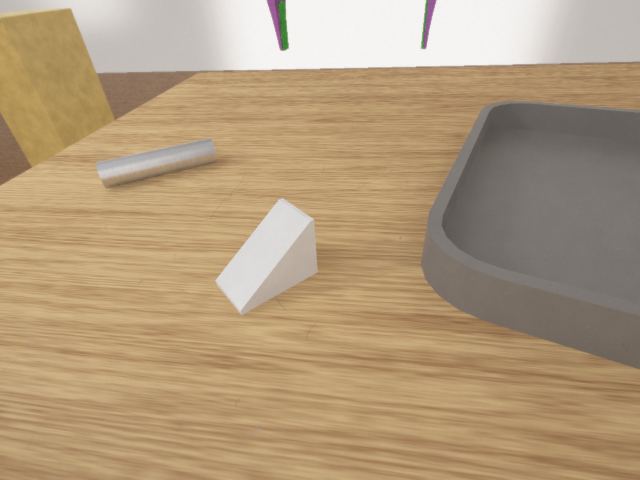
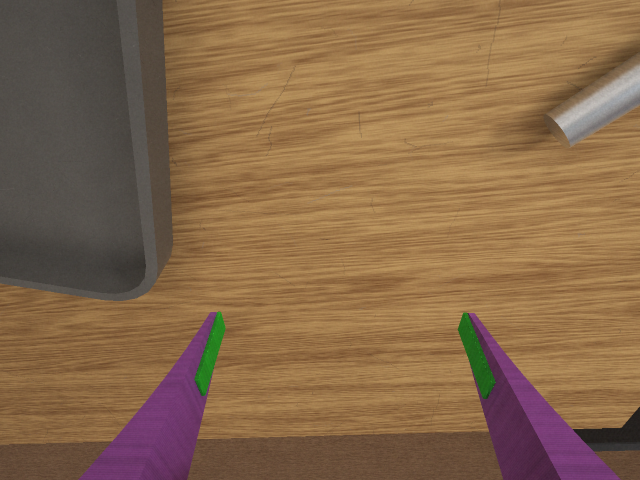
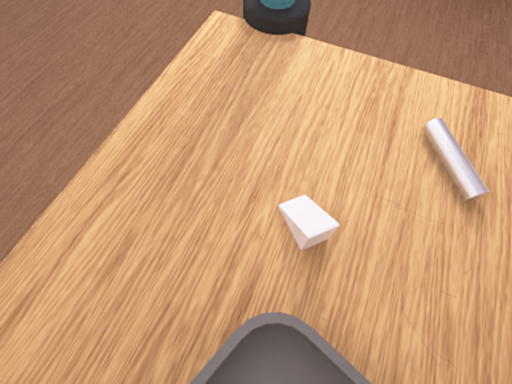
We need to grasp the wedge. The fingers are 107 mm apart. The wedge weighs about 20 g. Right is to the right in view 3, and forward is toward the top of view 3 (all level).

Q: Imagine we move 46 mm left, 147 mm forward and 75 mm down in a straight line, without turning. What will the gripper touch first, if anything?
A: The solid steel rod
